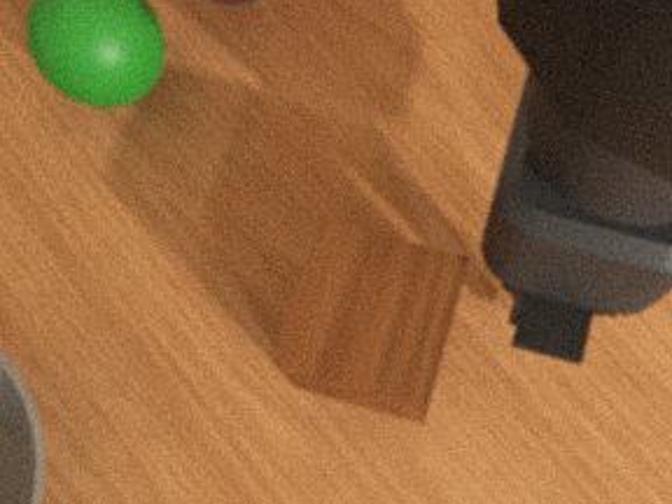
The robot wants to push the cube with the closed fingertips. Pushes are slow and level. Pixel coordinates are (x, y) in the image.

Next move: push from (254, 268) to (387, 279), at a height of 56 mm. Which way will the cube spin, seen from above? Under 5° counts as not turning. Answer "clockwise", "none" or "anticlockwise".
clockwise
